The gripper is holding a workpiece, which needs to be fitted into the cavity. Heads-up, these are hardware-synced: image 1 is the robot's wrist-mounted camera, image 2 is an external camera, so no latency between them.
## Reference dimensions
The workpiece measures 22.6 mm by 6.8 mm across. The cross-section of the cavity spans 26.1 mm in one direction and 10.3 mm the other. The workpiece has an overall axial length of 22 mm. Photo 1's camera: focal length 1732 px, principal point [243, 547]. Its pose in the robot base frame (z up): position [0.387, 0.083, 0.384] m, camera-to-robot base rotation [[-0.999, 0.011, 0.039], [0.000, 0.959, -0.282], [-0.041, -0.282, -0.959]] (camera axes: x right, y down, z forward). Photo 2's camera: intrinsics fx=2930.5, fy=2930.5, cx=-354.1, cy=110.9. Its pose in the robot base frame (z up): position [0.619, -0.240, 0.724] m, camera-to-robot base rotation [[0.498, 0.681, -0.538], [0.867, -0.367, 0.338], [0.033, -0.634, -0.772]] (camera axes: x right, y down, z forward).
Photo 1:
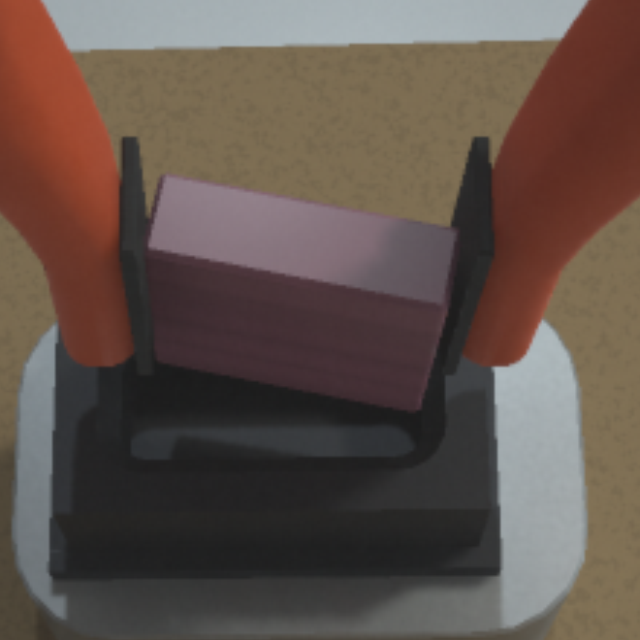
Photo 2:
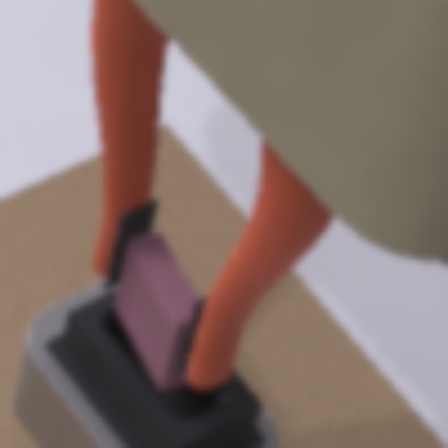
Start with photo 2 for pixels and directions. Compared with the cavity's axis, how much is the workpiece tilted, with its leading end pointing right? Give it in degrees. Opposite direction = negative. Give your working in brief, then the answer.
Leading end at [152, 344]
20 mm back along its center line: [168, 281]
If it were straight, that would be at [169, 285]
The difference has a component of 2.1 px left
At about 5.26 px/mm, that's 2.1 / 5.26 = 0.4 mm
Its top leans asin(0.4 / 20) = 1° that way, so its leading end points right
Answer: 1
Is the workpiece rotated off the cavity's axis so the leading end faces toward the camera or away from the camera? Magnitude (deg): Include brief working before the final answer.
Leading end at [152, 344]
20 mm back along its center line: [168, 281]
If it were straight, that would be at [169, 285]
The difference has a component of 3.2 px away from the camera
At about 4.09 px/mm, that's 3.2 / 4.09 = 0.8 mm
Its top leans asin(0.8 / 20) = 2° that way, so its leading end points toward the camera
Answer: Toward, 2°
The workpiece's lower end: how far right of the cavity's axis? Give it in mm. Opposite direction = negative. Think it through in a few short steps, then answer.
Leading end at [152, 344], cavity at [165, 357]
Gap along the axis ≈ 3.4 mm
Pushed straight in, it lands at [149, 354]
Its miss has a component of 16.1 px left
Scale that way ≈ 5.11 px/mm
Offset = 16.1 / 5.11 = 3.2 mm
Answer: -3.2
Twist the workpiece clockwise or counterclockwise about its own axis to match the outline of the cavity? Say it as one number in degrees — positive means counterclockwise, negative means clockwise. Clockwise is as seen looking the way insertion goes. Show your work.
Across its leading end, its midline runs from [138, 348] to [165, 341]
Matched to the cavity, that would run from [140, 350] to [163, 339]
So it's rolled about 12° clockwise
Answer: 12
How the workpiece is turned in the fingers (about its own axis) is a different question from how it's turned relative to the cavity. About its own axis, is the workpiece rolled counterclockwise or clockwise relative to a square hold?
Clockwise
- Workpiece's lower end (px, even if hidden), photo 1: [293, 352]
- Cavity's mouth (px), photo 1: [270, 393]
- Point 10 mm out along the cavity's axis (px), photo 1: [267, 348]
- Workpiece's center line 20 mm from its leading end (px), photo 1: [301, 250]
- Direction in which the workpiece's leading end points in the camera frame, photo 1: [0.00, 0.27, 0.96]
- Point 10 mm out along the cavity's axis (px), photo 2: [173, 328]
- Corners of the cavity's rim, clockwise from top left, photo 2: [106, 320], [147, 300], [225, 394], [183, 415]
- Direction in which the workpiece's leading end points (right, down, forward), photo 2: [-0.03, 0.67, 0.74]
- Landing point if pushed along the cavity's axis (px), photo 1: [294, 367]
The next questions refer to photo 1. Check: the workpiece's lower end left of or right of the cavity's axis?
Right
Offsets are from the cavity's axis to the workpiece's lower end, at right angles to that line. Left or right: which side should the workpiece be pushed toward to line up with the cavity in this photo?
left
